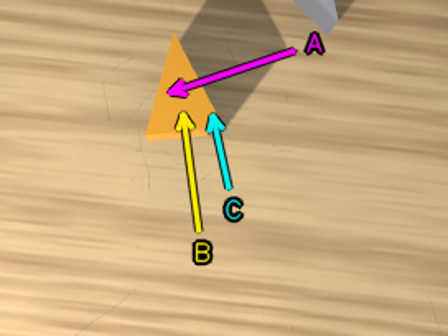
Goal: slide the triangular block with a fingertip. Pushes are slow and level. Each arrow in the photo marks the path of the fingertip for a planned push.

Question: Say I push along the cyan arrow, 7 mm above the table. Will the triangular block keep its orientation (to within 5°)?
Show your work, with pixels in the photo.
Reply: The push goes from (228, 187) to (213, 116).
In the photo, it goes mostly up.
The center of mass is at (181, 102).
The push's line passes right of the center of mass.
Pushing up, right of the center of mass, turns it counterclockwise.
Answer: No
